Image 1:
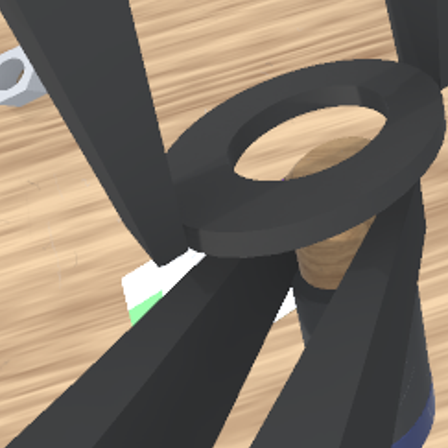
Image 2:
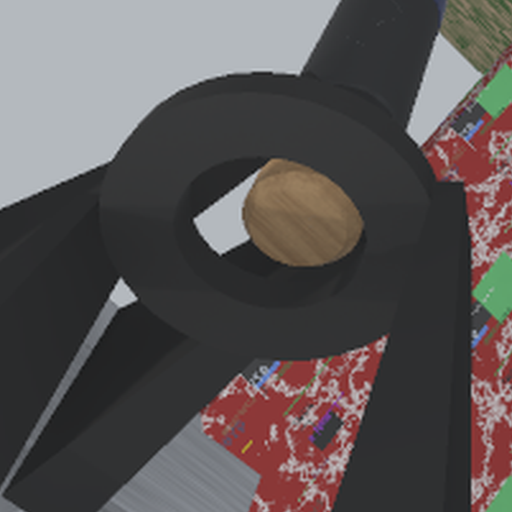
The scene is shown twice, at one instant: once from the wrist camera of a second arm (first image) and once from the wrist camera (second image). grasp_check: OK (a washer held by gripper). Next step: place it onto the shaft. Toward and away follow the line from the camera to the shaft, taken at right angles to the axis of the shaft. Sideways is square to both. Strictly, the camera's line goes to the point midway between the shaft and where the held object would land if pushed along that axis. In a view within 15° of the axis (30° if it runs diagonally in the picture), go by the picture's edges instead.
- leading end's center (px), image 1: (315, 149)
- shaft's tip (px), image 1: (336, 162)
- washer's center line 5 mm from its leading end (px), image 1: (311, 128)
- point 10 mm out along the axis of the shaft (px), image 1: (329, 119)
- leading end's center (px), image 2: (283, 209)
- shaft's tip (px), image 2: (298, 229)
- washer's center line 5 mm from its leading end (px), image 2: (271, 234)
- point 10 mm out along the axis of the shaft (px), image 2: (275, 281)
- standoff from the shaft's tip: 1.3 mm
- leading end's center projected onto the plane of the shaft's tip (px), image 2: (285, 203)
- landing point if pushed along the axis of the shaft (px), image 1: (316, 155)

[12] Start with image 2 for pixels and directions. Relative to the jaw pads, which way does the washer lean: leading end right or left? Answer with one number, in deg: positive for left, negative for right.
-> 0

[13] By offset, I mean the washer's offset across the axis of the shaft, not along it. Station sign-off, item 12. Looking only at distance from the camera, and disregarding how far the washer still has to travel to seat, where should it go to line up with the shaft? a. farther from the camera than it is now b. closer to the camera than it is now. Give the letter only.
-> a

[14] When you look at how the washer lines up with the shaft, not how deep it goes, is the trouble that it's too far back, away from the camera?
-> No
